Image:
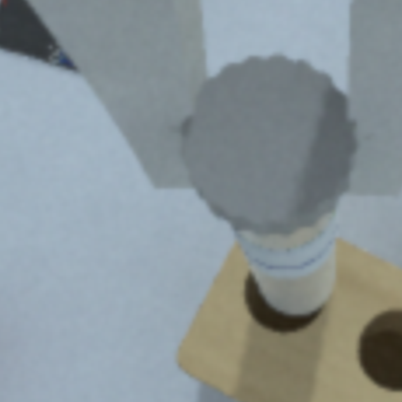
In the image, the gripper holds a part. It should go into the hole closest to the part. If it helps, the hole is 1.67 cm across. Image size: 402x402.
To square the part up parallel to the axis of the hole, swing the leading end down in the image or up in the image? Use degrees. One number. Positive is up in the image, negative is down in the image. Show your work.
Leading end at (296, 277)
50 mm back along its center line: (286, 225)
If it were straight, that would be at (286, 225)
The difference has a component of 0.0 px down in the image
At about 6.46 px/mm, that's 0.0 / 6.46 = 0.0 mm
Its top leans asin(0.0 / 50) = 0° that way
Answer: 0

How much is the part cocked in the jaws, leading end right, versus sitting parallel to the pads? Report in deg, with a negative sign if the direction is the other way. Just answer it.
0

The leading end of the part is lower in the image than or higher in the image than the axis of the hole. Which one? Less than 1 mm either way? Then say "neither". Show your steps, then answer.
Leading end at (296, 277), hole at (284, 292)
Gap along the axis ≈ 1.5 mm
Pushed straight in, it lands at (297, 278)
Its miss has a component of 13.2 px up in the image
Scale that way ≈ 4.89 px/mm
Offset = 13.2 / 4.89 = 2.7 mm
Answer: higher

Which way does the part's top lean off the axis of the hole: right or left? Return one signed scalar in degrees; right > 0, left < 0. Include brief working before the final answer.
Leading end at (296, 277)
50 mm back along its center line: (286, 225)
If it were straight, that would be at (286, 225)
The difference has a component of 0.0 px left
At about 6.6 px/mm, that's 0.0 / 6.6 = 0.0 mm
Its top leans asin(0.0 / 50) = 0° that way
Answer: 0

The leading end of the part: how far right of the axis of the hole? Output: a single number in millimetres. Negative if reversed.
+2.5

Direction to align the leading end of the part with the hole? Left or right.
left
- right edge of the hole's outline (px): (326, 291)
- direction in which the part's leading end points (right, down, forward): [0.07, 0.13, 0.99]
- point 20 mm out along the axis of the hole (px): (280, 276)
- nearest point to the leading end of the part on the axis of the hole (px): (284, 291)
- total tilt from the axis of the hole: 0 degrees
